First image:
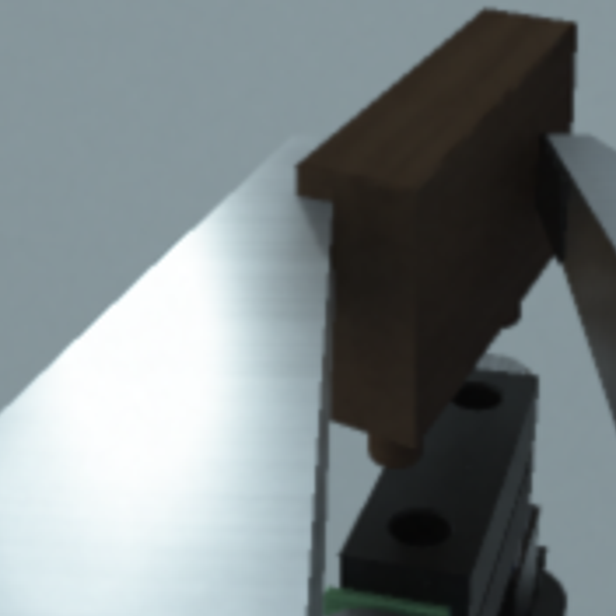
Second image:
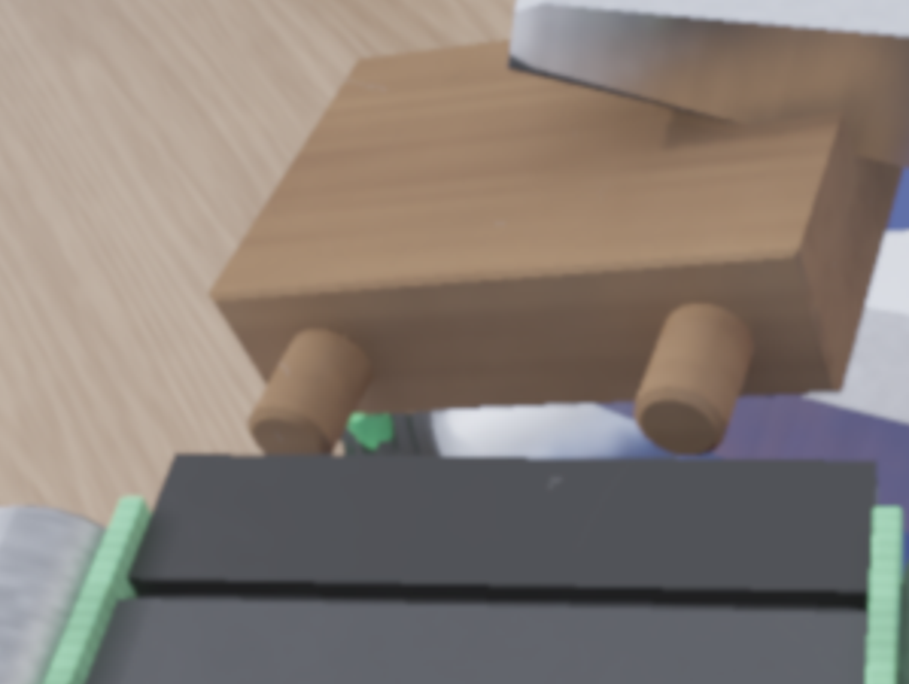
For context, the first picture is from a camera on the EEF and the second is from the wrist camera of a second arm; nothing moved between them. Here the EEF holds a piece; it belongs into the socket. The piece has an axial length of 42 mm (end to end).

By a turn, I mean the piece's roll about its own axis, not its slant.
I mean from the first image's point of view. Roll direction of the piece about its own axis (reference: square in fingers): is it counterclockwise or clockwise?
clockwise

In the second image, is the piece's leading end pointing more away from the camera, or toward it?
toward

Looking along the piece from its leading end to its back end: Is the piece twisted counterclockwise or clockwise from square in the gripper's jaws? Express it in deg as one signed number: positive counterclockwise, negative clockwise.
28.3
